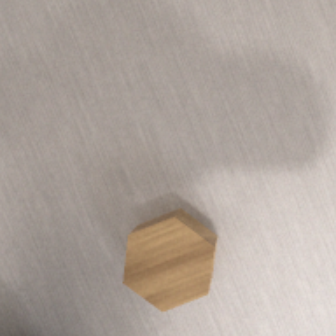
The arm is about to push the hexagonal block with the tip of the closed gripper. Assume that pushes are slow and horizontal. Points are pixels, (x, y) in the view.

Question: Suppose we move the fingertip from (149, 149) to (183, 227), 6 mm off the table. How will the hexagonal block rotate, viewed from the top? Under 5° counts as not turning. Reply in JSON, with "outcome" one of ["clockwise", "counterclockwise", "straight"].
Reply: {"outcome": "clockwise"}
